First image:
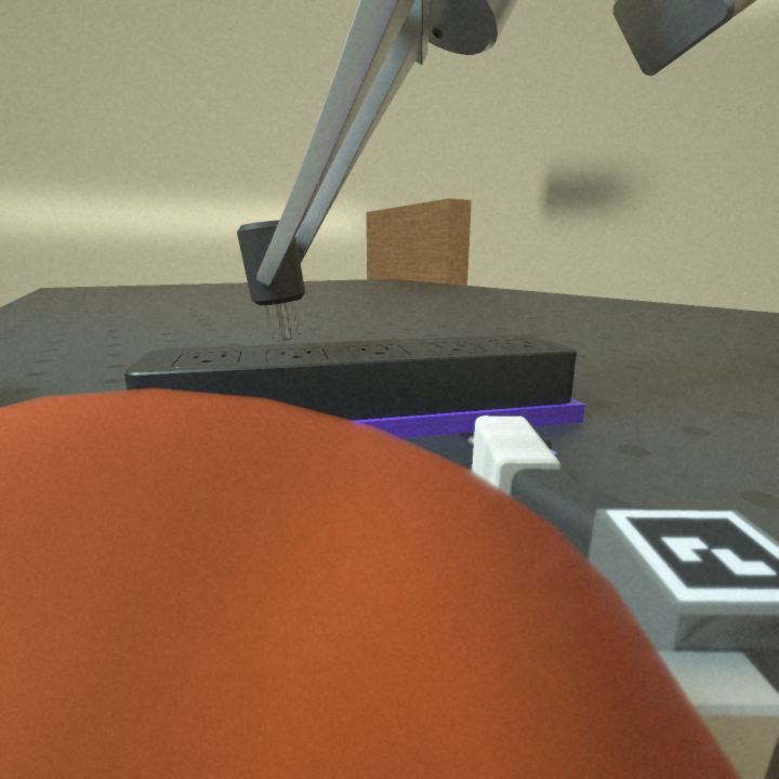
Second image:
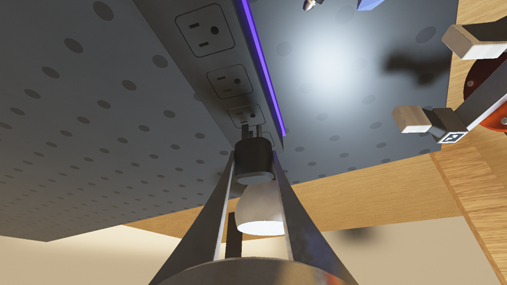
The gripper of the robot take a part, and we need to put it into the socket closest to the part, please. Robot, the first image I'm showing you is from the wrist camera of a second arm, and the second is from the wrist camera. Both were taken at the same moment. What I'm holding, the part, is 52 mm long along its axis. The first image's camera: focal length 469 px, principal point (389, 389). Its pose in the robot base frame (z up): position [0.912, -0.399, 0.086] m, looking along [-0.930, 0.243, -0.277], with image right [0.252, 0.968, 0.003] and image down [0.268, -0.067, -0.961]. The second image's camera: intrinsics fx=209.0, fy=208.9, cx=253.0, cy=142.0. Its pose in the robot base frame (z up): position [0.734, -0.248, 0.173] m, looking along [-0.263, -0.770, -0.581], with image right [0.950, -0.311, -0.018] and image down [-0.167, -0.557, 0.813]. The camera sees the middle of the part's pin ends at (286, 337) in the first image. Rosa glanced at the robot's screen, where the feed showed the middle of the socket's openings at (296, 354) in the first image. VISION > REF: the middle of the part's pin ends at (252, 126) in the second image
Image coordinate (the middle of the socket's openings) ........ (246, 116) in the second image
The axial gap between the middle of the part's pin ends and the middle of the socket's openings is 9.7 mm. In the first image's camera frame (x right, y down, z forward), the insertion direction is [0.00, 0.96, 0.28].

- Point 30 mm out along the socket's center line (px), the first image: (293, 293)
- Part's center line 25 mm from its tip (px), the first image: (276, 284)
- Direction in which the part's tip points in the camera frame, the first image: [0.13, 0.94, 0.31]
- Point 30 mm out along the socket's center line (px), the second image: (245, 142)
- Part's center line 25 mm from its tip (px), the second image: (253, 151)
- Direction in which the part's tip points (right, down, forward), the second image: [-0.03, -0.88, 0.47]
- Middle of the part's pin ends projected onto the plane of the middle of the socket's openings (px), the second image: (252, 119)
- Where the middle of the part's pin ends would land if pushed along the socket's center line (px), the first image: (287, 357)
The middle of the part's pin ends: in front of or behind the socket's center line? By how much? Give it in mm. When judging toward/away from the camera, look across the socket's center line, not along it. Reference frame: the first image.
4.7 mm in front
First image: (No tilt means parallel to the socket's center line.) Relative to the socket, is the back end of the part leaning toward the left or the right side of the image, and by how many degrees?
Toward the left side, 7.7 degrees
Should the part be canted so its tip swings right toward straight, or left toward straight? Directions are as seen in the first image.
Left
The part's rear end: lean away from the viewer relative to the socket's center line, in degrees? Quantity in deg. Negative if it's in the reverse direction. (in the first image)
-0.5
